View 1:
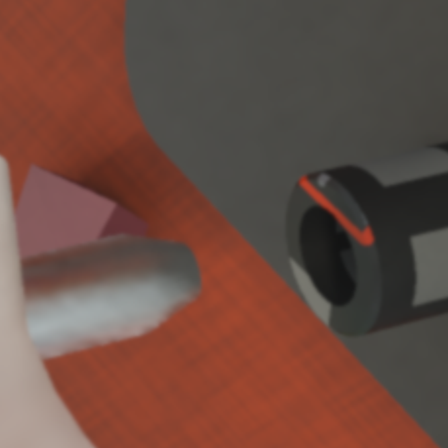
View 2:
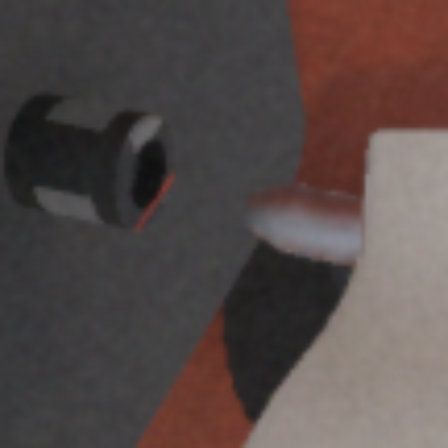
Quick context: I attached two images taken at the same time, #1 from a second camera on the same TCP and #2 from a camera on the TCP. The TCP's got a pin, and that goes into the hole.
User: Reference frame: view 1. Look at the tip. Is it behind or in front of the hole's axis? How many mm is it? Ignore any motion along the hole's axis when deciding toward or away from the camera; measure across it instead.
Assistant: in front, 1.3 mm
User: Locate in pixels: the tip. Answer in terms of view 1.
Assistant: (187, 270)
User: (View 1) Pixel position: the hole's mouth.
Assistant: (327, 255)
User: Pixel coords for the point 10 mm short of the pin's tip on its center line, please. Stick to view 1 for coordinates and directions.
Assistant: (55, 302)
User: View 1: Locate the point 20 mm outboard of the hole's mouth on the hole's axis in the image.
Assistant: (73, 318)
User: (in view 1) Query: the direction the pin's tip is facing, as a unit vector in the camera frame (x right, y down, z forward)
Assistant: [0.95, -0.18, 0.26]
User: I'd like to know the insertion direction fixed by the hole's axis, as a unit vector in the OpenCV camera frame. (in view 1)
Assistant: [0.95, -0.18, 0.26]
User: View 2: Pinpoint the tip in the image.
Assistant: (252, 209)
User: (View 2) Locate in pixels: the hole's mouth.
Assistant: (148, 173)
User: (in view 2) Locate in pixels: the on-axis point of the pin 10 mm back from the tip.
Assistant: (343, 229)
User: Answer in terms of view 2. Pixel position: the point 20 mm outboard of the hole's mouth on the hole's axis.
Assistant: (328, 212)
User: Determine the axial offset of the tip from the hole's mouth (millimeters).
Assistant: 11.4 mm
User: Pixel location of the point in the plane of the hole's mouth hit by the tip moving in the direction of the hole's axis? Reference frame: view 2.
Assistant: (151, 187)
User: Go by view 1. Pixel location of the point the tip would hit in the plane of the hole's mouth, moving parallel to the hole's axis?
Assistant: (331, 235)
